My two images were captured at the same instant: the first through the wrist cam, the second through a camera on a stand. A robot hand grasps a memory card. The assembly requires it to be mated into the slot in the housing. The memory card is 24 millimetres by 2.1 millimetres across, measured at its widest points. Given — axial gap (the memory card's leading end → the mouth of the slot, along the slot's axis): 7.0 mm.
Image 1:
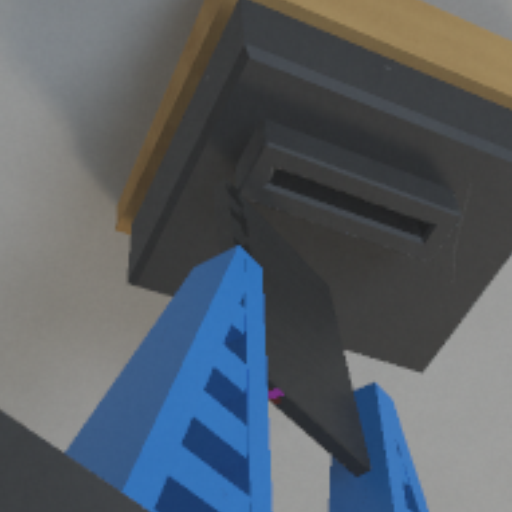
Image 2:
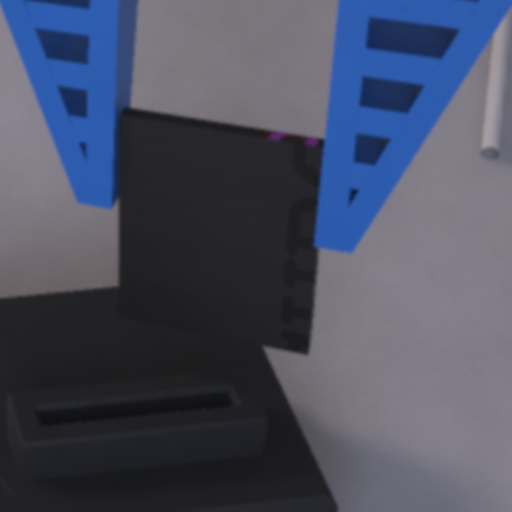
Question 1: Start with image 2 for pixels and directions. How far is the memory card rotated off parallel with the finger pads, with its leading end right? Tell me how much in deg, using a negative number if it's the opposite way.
0
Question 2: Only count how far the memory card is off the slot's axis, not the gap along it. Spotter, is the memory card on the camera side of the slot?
No
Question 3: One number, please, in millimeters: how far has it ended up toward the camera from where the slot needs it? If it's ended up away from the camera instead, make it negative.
-7.8 mm
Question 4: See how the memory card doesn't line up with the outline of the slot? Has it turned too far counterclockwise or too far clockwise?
clockwise
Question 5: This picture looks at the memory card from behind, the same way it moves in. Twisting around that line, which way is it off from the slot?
Clockwise.
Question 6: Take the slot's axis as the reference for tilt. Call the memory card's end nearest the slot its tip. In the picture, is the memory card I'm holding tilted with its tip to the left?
No
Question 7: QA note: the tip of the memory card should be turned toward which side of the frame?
Left
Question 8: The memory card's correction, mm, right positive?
-8.4 mm
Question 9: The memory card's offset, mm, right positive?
8.4 mm
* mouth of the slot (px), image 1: [352, 206]
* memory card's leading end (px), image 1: [273, 237]
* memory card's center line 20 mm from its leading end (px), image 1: [292, 344]
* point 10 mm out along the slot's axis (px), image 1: [361, 251]
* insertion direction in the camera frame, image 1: [-0.09, -0.60, 0.79]
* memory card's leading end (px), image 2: [212, 331]
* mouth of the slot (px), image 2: [136, 405]
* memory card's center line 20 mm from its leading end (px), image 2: [218, 207]
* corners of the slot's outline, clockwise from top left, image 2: [38, 407], [228, 387], [234, 402], [43, 422]
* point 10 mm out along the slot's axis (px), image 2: [141, 346]
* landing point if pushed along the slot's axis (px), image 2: [208, 371]
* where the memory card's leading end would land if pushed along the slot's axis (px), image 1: [270, 207]
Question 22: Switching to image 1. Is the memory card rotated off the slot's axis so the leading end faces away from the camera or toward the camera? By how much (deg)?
2 deg toward
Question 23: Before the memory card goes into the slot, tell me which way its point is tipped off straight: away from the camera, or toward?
Toward
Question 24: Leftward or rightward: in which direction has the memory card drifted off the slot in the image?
Leftward
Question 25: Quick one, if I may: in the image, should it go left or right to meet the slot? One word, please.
right
